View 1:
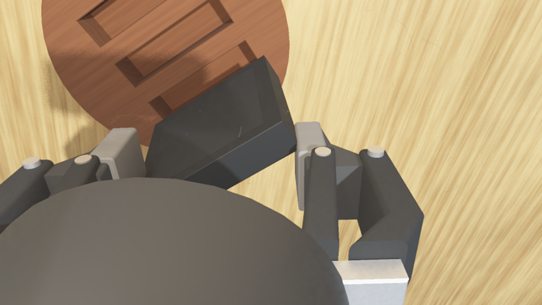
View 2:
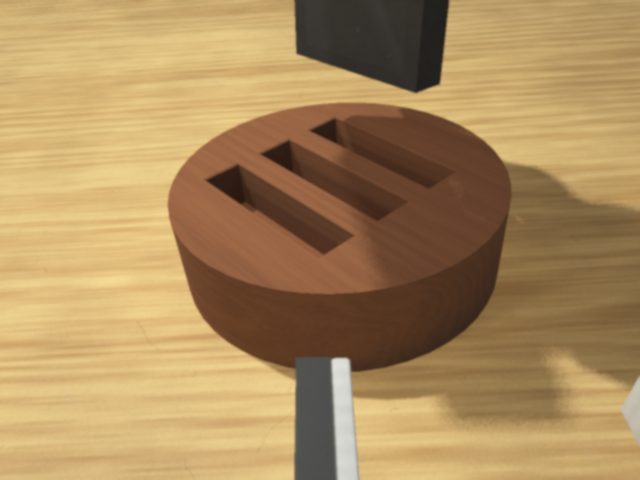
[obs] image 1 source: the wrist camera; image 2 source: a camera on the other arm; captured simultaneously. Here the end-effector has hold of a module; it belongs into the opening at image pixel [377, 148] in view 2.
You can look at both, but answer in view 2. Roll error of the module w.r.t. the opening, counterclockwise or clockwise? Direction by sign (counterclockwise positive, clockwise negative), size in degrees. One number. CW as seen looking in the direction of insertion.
0

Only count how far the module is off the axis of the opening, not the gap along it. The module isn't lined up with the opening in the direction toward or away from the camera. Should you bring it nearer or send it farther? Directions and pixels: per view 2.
Nearer

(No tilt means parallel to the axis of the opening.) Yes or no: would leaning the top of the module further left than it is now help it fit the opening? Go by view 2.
yes

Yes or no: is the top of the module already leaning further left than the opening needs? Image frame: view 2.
no

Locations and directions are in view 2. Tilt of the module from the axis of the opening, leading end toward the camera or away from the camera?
toward

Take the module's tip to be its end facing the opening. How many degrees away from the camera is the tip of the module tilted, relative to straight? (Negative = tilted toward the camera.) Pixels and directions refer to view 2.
-5°

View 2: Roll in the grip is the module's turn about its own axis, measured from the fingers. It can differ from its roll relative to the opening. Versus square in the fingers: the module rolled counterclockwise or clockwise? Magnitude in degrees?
counterclockwise, 29 deg
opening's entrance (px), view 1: [203, 84]
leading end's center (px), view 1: [215, 101]
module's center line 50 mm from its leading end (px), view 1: [214, 170]
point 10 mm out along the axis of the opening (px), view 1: [201, 92]
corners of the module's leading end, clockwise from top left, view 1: [155, 124], [263, 54], [278, 77], [173, 142]
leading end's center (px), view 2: [362, 68]
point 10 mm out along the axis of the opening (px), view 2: [377, 124]
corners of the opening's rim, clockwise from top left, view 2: [308, 129], [335, 117], [456, 170], [428, 188]
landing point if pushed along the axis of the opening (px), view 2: [364, 138]
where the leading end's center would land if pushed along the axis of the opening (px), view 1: [220, 79]

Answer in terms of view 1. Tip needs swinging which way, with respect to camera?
Away from the camera.

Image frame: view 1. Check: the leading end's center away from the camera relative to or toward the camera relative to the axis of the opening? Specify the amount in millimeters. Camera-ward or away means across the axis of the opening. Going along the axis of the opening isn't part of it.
toward, 6 mm
